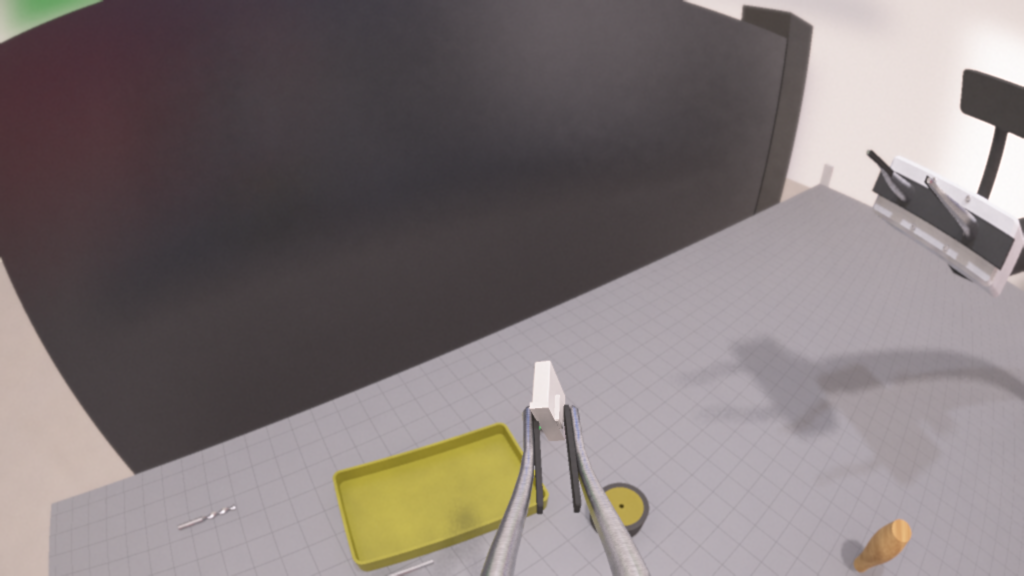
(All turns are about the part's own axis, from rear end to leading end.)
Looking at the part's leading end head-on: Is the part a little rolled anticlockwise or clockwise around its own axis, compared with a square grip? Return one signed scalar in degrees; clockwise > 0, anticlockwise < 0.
17
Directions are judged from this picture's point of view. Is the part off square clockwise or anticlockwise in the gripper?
Anticlockwise
